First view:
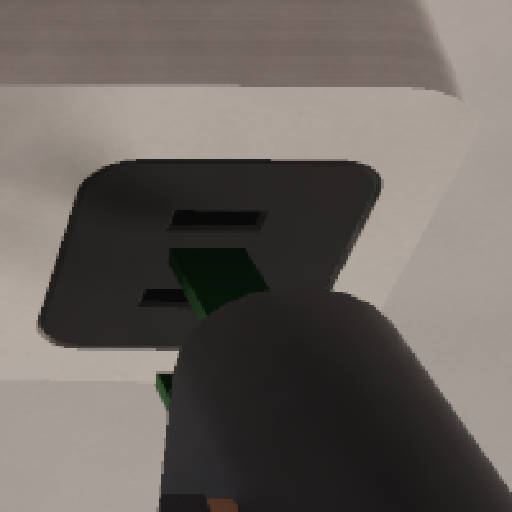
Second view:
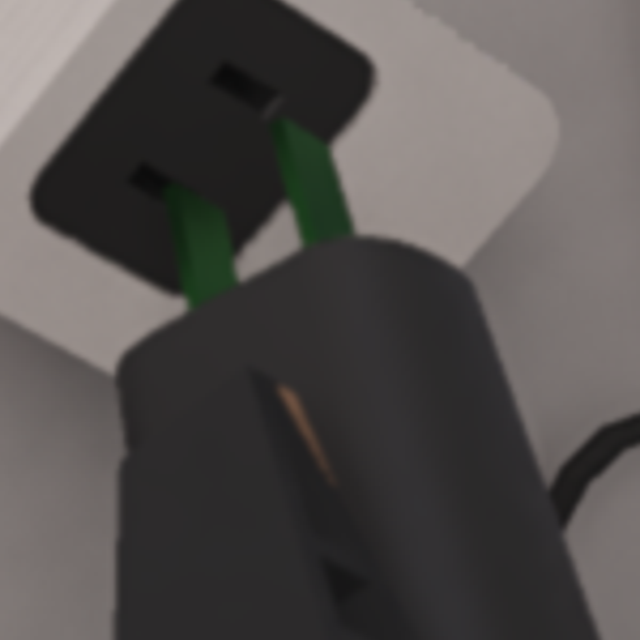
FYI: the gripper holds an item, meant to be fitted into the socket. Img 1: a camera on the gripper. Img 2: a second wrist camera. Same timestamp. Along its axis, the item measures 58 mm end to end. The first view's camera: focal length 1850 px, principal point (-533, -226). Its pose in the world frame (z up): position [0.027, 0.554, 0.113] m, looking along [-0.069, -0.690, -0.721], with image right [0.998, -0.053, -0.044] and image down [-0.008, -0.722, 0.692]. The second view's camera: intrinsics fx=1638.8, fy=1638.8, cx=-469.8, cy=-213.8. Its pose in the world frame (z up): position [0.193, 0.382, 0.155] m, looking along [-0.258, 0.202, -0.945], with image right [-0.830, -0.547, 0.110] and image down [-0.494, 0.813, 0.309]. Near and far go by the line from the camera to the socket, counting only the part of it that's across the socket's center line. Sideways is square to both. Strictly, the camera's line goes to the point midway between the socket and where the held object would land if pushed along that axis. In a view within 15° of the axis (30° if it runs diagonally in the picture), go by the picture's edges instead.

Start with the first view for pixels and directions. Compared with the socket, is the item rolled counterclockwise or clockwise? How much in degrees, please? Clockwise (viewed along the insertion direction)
0 degrees

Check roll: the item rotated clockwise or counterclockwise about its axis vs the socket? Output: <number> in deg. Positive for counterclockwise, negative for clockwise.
0

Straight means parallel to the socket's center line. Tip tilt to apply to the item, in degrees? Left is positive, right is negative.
-9°

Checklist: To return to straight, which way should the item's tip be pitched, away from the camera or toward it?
The tip should be pitched 23° toward the camera.

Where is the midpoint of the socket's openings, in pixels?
(200, 260)

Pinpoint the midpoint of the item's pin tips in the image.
(197, 315)

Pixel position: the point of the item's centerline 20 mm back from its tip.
(282, 471)

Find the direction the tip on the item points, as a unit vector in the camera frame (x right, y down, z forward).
[0.05, -0.32, 0.94]

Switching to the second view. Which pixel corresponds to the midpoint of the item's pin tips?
(244, 165)

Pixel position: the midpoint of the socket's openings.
(203, 140)

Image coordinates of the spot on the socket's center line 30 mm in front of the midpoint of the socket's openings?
(390, 333)

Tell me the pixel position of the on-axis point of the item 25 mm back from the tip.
(303, 406)

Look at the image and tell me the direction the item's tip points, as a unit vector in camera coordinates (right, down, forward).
[0.14, -0.61, 0.78]

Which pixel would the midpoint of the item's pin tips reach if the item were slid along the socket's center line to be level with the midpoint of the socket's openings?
(218, 139)

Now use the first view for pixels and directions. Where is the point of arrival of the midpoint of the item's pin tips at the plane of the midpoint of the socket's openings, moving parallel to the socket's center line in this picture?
(184, 266)
